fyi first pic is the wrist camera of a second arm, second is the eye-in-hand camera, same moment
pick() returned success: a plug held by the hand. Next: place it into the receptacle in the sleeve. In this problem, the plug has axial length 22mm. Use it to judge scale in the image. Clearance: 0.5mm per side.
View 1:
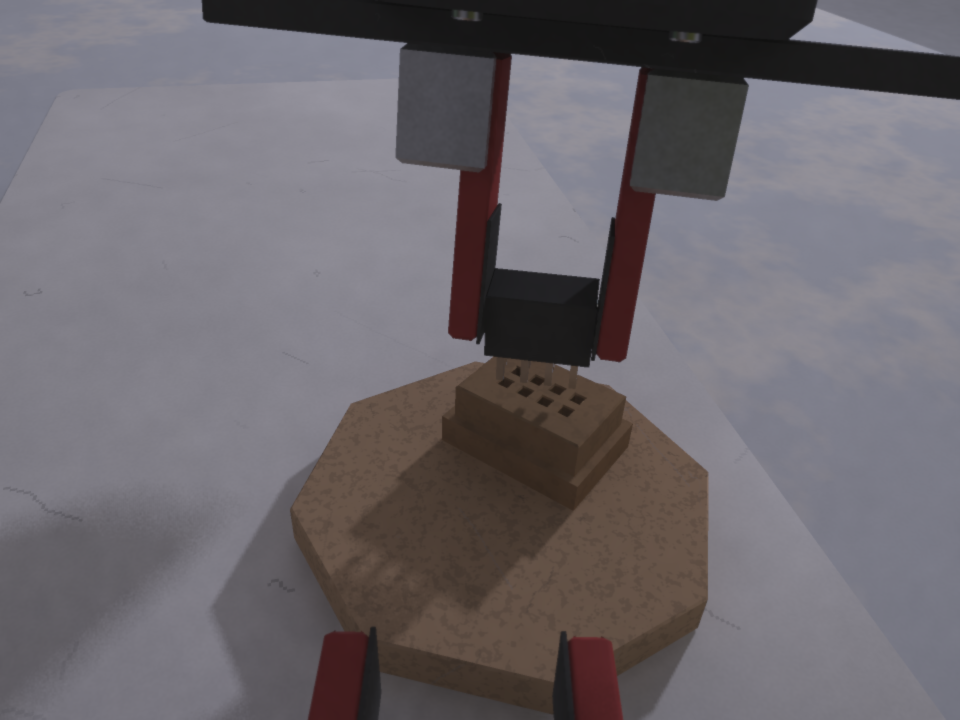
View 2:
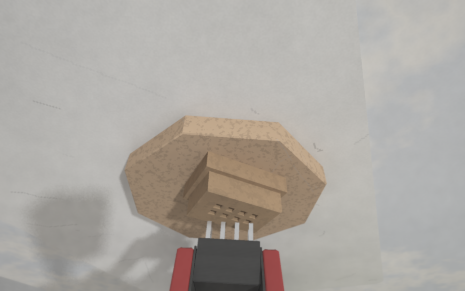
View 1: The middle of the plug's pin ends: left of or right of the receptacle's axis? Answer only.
left
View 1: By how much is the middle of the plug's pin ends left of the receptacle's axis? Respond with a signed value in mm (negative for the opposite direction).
1.2
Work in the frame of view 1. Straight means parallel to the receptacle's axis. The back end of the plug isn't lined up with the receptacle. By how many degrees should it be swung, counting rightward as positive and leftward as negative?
+2°
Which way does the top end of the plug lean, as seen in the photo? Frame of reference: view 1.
Left
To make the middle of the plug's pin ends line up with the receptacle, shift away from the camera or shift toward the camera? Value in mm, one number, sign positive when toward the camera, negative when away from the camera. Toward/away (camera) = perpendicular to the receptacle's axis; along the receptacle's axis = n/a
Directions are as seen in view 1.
-0.5
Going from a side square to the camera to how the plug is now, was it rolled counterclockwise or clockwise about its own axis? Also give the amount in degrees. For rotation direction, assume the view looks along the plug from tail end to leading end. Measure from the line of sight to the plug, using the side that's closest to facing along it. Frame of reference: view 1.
clockwise, 4°
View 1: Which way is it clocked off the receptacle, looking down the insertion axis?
Counterclockwise
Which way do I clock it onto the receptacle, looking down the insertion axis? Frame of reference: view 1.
Clockwise
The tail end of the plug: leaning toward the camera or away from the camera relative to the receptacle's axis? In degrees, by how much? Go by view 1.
toward, 1°
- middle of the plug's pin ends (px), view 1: [537, 374]
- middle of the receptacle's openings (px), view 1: [541, 390]
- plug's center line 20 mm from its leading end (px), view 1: [543, 295]
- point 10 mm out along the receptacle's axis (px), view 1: [545, 353]
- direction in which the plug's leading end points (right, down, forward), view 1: [-0.01, 0.79, 0.61]
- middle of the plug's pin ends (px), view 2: [230, 226]
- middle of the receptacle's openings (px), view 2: [233, 214]
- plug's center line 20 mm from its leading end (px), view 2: [226, 282]
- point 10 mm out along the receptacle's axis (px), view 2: [233, 239]
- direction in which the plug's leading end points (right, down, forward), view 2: [0.05, -0.75, 0.66]
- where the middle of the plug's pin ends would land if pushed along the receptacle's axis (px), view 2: [230, 215]
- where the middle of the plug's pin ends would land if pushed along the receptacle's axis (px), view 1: [535, 391]
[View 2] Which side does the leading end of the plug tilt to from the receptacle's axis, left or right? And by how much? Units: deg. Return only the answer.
right, 2°
